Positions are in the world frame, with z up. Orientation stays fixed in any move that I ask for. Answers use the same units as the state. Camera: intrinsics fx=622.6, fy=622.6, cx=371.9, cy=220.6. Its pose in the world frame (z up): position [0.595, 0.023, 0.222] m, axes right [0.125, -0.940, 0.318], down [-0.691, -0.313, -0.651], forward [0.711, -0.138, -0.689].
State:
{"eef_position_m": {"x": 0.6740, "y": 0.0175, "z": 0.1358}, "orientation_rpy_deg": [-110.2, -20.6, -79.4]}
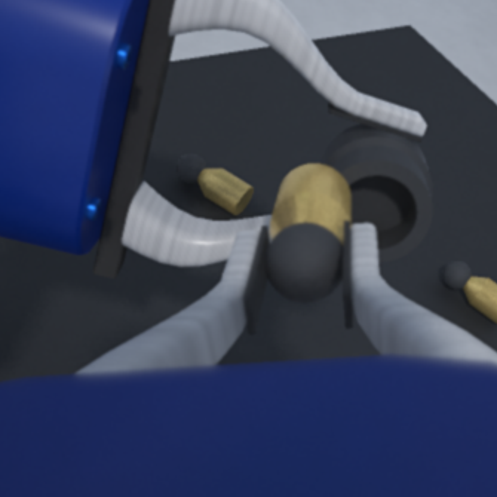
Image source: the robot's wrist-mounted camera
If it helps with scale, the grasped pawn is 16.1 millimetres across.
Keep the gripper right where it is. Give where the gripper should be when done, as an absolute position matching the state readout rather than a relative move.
{"x": 0.6740, "y": 0.0175, "z": 0.1358}
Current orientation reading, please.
[-110.2, -20.6, -79.4]
